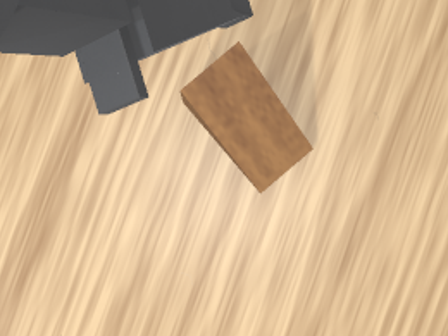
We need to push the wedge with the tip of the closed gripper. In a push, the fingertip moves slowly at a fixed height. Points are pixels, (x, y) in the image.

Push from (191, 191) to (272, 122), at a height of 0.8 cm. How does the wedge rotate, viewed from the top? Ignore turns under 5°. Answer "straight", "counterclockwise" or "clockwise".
counterclockwise
